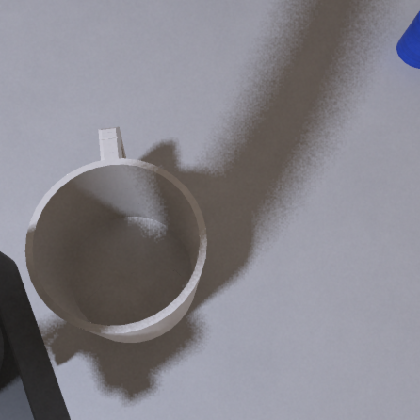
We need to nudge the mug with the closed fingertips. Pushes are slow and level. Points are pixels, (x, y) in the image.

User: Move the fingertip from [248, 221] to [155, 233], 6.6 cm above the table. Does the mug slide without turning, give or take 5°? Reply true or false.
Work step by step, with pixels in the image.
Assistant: In the image, it goes mostly left.
The center of mass is at [125, 253]. Projected to the push's height, it's at [119, 237].
The push's line passes through the center of mass.
Pushing left, through the center of mass, slides it with almost no turn.
Answer: true
